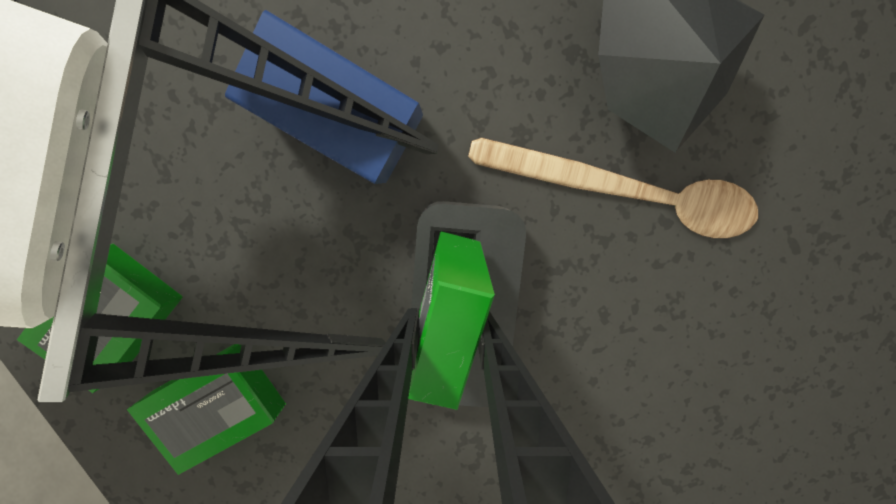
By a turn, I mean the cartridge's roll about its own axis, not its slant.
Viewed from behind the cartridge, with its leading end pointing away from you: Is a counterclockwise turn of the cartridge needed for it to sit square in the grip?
Yes

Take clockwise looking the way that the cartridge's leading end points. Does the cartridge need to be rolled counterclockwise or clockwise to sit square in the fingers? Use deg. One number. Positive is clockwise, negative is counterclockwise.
-15

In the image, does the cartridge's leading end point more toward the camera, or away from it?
Away
